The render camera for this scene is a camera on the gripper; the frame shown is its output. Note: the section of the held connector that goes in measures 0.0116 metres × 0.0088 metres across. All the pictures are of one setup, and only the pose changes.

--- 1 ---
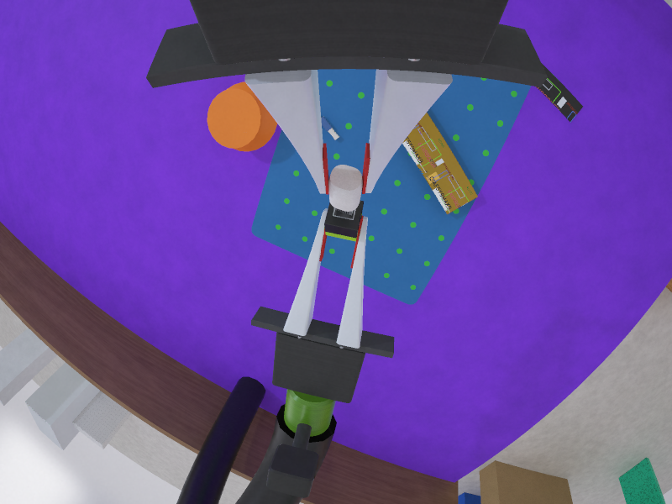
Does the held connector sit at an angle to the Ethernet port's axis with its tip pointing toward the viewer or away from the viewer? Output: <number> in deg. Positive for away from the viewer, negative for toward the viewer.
2
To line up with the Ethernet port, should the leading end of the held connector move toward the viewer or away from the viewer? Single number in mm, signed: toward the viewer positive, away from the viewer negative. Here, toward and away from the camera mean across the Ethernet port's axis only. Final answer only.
0
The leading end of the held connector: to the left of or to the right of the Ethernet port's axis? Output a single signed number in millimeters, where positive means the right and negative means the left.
0
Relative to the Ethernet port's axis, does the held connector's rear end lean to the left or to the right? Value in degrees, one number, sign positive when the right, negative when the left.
1
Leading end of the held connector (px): [344, 207]
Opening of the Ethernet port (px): [344, 212]
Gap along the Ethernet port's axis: 7 mm

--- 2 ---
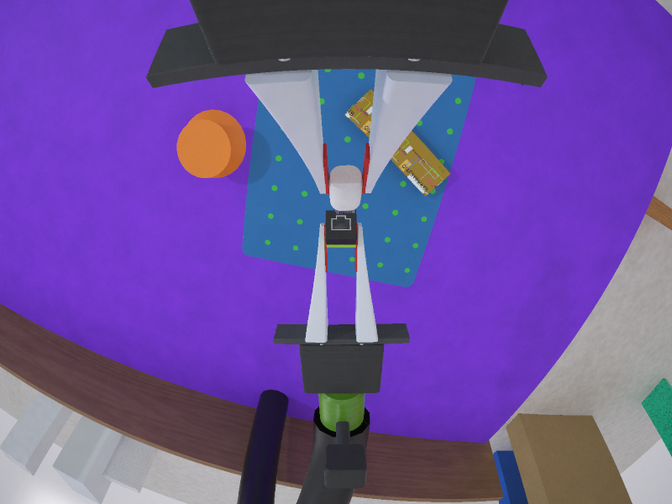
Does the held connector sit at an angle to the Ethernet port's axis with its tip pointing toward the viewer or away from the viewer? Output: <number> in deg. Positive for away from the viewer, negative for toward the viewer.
0
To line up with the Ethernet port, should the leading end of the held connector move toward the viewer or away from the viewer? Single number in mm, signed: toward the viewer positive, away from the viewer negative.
2
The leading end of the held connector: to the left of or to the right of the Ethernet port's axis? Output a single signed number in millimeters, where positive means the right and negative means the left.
2
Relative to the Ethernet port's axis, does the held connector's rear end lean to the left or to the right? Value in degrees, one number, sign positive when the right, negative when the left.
0
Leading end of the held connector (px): [345, 208]
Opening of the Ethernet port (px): [341, 224]
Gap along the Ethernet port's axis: 26 mm

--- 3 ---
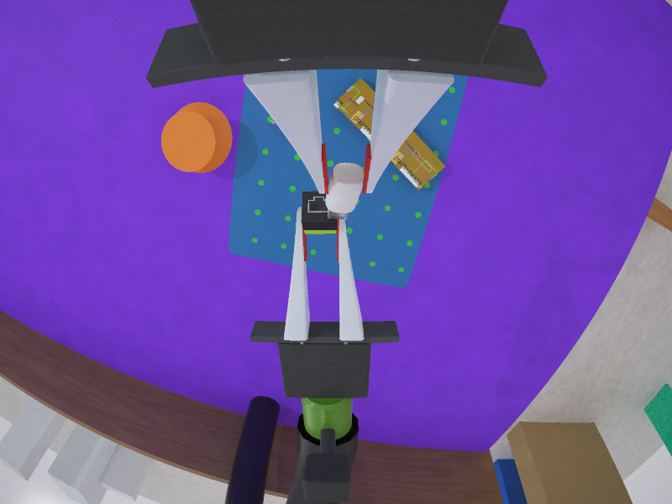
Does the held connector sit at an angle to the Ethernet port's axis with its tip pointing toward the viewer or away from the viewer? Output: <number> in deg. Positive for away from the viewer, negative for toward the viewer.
-6
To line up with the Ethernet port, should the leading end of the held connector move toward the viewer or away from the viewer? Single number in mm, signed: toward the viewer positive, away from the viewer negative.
-7
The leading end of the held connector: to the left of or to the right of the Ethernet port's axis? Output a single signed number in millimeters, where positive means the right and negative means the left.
11
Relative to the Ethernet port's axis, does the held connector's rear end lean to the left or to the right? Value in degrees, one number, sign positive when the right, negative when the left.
9
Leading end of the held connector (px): [337, 214]
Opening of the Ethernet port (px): [318, 206]
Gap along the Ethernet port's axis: 1 mm

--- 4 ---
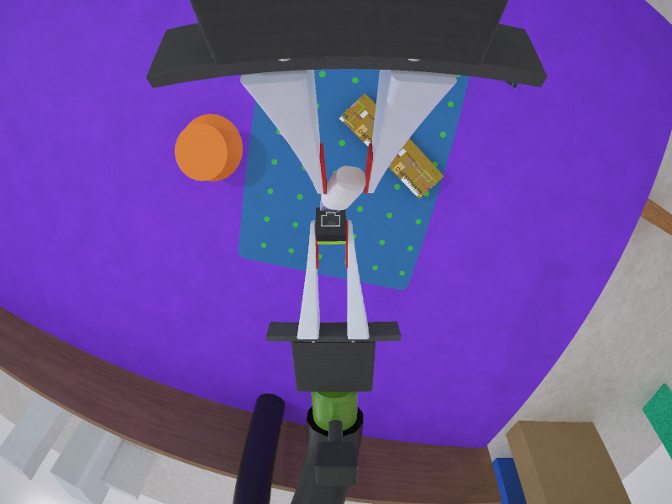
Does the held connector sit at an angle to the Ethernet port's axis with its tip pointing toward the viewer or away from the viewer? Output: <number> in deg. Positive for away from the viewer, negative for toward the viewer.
5
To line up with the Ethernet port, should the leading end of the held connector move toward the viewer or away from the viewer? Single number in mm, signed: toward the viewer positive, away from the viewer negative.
-2
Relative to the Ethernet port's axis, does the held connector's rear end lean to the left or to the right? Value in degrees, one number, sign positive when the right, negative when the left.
16
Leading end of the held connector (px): [329, 206]
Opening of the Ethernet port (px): [330, 220]
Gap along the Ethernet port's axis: 32 mm
